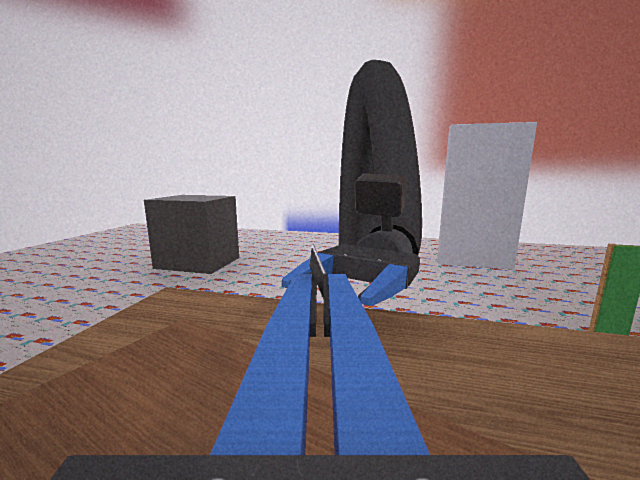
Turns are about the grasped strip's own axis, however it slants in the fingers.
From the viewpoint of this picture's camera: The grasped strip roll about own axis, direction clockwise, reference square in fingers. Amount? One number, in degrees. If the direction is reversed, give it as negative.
-21
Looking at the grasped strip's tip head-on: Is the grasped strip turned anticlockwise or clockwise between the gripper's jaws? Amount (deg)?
Clockwise, 21 degrees
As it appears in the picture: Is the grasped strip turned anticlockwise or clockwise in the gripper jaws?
Anticlockwise
